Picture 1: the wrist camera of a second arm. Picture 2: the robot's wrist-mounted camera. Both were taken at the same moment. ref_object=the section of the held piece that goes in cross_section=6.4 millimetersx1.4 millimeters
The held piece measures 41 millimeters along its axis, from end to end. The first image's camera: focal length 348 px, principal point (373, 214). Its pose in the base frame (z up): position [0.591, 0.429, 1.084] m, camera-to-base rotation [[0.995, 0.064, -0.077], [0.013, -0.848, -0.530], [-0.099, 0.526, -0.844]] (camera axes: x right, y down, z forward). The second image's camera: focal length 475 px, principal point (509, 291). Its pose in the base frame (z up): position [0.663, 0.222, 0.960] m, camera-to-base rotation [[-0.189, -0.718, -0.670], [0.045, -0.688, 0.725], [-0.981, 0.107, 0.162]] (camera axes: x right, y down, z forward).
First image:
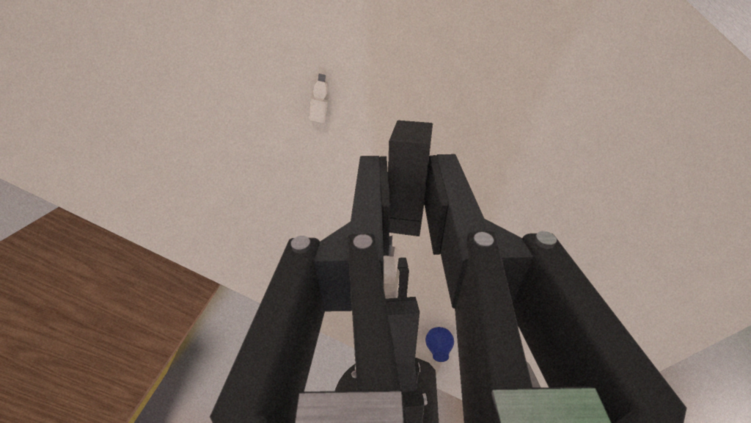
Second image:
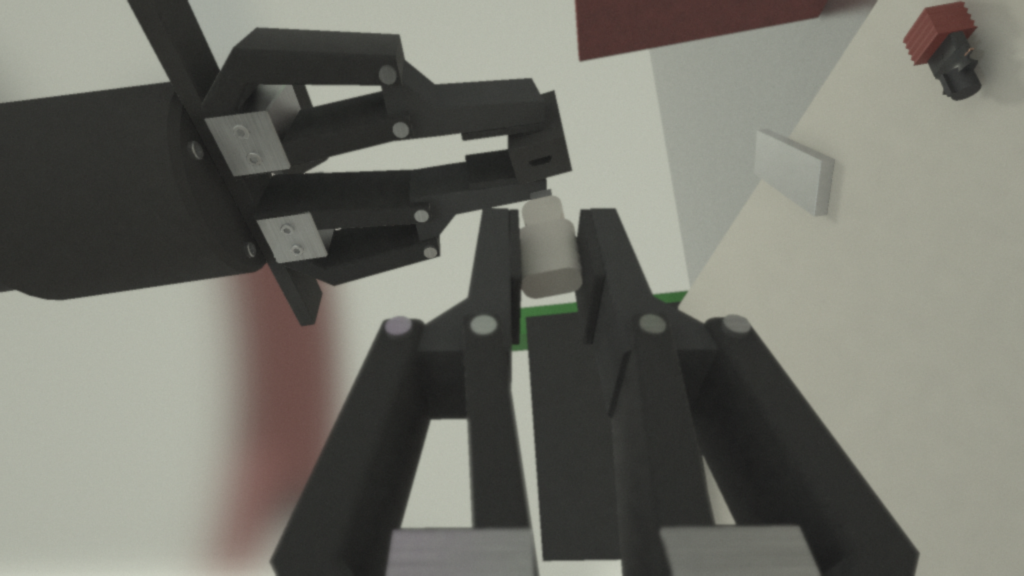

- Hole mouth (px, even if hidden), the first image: (405, 221)
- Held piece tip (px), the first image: (390, 239)
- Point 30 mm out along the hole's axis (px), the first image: (401, 276)
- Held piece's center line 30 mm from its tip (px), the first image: (387, 291)
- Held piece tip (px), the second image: (541, 192)
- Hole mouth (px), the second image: (540, 161)
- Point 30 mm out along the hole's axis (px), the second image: (547, 216)
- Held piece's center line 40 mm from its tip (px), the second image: (551, 280)
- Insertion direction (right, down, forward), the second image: [-0.01, -0.68, 0.73]
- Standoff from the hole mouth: 8.8 mm
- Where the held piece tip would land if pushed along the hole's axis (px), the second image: (539, 178)
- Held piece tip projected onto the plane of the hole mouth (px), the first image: (390, 222)

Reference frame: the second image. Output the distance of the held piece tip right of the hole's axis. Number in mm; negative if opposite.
-1.0

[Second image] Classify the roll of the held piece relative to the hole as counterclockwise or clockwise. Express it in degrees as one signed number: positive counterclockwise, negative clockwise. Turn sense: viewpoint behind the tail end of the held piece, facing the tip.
-2

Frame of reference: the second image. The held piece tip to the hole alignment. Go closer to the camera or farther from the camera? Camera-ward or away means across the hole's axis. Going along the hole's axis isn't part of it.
Closer

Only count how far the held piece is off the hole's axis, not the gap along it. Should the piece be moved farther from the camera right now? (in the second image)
No

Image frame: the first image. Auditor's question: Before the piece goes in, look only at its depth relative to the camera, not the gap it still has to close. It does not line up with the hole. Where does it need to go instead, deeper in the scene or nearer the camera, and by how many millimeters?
Deeper in the scene, 1.2 mm
